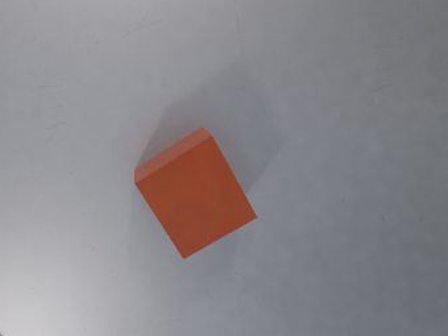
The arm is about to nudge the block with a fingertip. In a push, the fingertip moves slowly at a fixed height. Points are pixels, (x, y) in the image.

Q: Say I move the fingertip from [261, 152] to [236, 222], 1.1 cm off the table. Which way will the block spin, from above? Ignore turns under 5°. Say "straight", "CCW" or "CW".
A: CW
